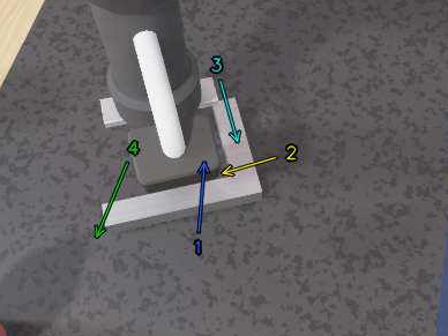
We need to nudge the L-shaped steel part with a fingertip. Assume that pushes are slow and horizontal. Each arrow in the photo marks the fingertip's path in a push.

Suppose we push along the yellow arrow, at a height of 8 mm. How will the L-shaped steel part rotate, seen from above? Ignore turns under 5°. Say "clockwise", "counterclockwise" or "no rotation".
no rotation

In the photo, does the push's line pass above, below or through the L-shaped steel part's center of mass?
Through it

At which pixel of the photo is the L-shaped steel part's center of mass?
(202, 178)
